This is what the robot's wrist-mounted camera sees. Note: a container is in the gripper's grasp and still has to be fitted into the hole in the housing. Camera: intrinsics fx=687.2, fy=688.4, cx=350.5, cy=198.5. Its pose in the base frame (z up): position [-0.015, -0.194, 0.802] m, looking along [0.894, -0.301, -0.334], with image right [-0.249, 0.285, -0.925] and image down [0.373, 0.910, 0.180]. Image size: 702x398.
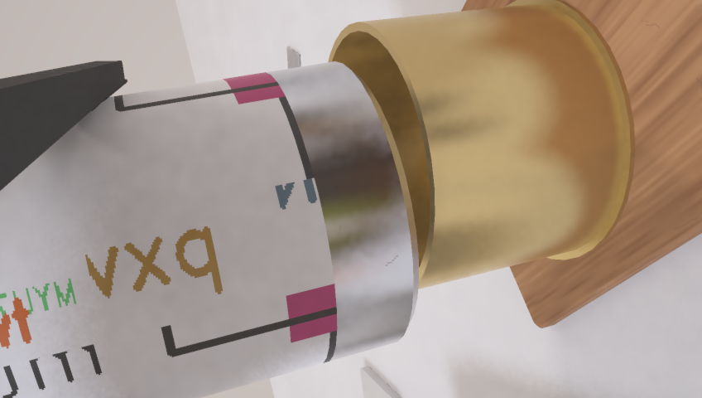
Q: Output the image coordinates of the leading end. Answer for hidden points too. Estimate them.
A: (364, 201)
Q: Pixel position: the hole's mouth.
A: (369, 160)
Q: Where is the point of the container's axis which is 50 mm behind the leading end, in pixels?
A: (131, 253)
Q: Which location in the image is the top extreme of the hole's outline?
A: (346, 35)
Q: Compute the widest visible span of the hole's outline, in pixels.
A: 257 px
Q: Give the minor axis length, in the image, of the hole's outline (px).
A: 96 px
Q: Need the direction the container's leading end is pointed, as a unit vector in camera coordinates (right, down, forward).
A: [0.94, -0.20, 0.27]
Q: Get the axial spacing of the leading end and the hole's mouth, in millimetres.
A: 12 mm
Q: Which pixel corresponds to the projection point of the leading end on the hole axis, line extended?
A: (326, 168)
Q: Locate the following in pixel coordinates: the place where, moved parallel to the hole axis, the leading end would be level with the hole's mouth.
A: (413, 192)
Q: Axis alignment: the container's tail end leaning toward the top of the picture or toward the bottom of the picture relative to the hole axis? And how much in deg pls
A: Down, 1.3°
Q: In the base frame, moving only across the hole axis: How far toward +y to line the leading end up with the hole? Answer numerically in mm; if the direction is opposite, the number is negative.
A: -16
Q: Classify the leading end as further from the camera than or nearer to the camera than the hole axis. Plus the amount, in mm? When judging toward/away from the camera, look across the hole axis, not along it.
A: Nearer, 22 mm
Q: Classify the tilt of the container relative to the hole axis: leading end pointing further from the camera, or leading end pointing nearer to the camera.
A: Nearer
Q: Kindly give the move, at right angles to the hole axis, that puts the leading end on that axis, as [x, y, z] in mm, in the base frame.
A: [18.0, -16.4, 0.0]
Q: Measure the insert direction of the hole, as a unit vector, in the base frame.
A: [0.00, 0.00, -1.00]
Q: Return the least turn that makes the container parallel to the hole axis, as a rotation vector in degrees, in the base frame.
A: [0, -4, 0]
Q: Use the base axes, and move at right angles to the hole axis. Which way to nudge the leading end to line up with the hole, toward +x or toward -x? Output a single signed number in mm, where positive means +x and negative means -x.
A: 18
